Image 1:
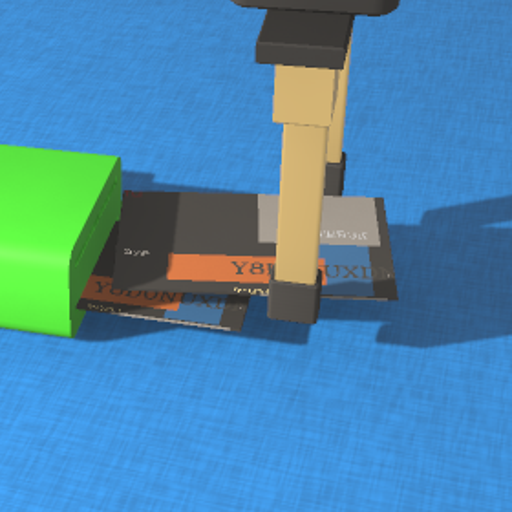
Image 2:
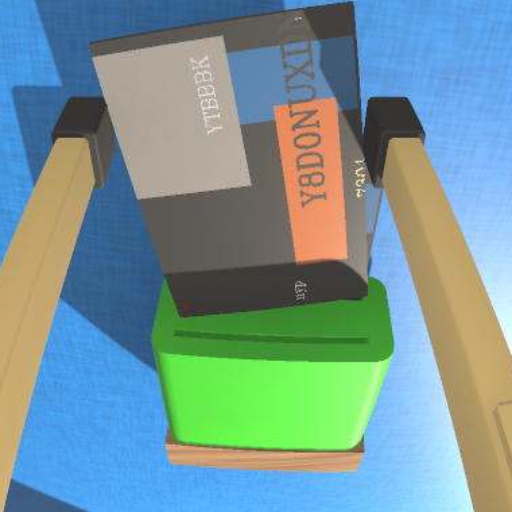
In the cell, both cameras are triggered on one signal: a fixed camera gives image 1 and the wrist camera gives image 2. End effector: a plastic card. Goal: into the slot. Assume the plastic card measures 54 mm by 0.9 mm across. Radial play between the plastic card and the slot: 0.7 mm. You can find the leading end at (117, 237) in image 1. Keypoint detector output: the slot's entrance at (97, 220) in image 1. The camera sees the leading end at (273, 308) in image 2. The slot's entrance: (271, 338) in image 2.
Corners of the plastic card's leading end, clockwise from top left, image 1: (122, 192), (122, 194), (111, 287), (111, 284)
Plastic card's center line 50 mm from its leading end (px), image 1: (274, 242)
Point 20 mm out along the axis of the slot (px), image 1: (157, 227)
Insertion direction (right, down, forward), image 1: [-0.95, -0.12, 0.30]
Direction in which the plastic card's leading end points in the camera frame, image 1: [-0.98, -0.03, 0.17]
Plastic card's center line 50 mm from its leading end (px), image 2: (245, 168)
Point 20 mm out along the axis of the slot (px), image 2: (274, 293)
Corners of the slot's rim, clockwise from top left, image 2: (176, 329), (366, 337), (367, 343), (175, 335)
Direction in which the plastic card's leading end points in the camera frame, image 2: [0.16, 0.85, 0.51]
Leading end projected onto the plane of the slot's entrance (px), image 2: (272, 322)
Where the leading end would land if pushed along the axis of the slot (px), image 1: (97, 235)
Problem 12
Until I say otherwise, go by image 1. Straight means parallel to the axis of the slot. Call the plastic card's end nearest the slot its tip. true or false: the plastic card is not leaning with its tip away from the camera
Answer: true
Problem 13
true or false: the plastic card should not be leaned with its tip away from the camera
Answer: false
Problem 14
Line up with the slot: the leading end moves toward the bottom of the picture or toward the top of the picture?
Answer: Up
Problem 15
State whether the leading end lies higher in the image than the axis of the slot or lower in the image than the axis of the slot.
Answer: Lower
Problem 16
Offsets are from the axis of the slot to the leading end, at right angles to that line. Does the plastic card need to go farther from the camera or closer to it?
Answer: Closer to the camera, by 3.2 mm.
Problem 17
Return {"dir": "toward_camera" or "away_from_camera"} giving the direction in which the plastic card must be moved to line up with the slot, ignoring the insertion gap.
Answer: {"dir": "toward_camera"}
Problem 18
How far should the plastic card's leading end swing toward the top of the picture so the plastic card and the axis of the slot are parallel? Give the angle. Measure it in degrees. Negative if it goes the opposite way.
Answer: 5
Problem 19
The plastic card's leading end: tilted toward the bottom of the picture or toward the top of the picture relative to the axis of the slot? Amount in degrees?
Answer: Down, 5°
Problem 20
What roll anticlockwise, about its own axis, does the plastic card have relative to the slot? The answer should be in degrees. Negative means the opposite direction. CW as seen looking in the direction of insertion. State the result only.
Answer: 4
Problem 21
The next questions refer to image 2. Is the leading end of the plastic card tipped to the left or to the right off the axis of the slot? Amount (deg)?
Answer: Right, 9°
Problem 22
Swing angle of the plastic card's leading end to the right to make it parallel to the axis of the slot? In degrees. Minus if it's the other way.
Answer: -9
